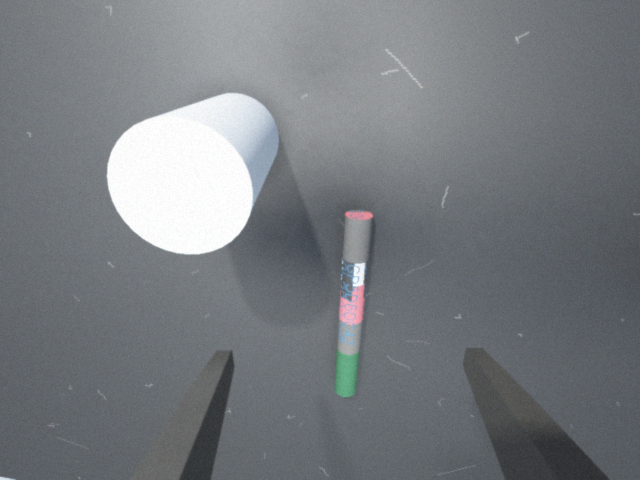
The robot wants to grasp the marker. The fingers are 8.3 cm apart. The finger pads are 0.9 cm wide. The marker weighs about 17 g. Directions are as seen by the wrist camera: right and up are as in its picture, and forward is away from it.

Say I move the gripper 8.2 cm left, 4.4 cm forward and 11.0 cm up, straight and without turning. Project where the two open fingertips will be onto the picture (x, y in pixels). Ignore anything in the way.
[82, 98] and [256, 96]

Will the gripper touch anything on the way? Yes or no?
Yes
